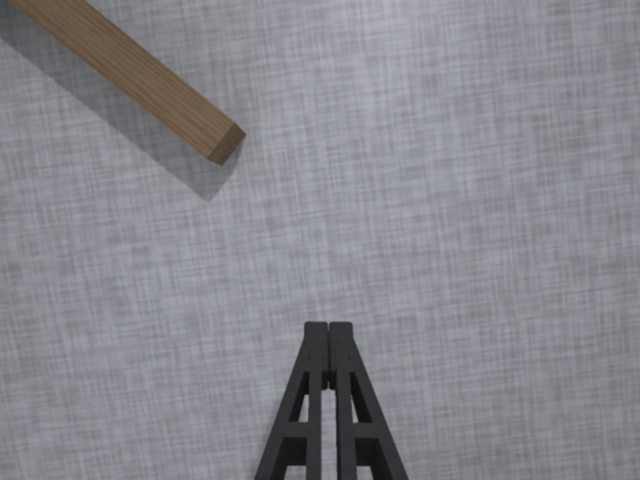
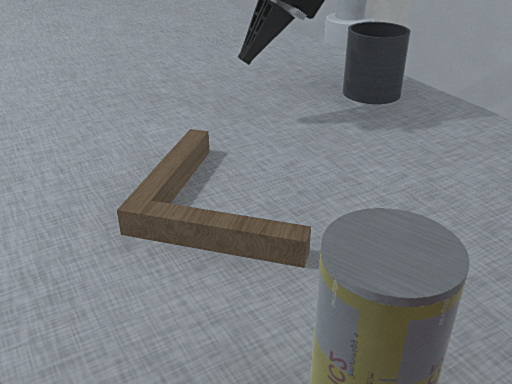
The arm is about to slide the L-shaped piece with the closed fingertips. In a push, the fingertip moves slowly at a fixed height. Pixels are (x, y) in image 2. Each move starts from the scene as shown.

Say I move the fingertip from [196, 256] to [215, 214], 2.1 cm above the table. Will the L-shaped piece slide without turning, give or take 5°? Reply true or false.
false

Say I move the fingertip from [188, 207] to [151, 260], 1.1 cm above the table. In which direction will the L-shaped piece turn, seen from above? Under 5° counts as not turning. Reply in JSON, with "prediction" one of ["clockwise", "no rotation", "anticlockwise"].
{"prediction": "no rotation"}

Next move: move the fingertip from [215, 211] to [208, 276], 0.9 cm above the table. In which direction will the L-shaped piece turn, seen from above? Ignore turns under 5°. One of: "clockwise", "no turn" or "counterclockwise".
clockwise

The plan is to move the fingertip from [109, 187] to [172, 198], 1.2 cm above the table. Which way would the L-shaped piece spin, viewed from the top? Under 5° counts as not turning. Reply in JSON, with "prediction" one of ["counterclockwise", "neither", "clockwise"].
{"prediction": "neither"}

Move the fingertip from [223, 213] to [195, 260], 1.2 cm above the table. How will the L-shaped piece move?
It slides, and turns clockwise by about 20° (seen from above).

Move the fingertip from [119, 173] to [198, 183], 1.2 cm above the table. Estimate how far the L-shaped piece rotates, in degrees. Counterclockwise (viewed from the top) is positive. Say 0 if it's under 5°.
-24
